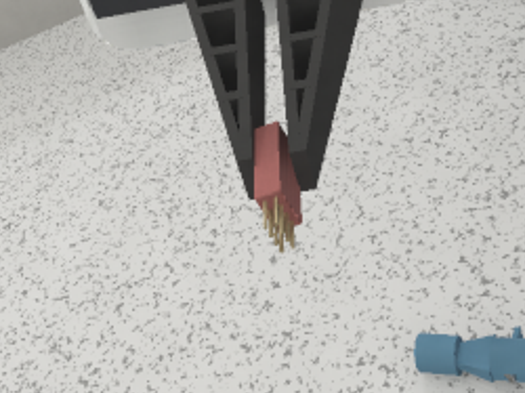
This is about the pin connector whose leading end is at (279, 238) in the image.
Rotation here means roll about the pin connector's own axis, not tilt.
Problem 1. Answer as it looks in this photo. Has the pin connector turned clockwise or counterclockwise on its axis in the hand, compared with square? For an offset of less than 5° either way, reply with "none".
counterclockwise

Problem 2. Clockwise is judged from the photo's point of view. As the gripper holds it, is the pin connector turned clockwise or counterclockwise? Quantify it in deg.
counterclockwise, 14°
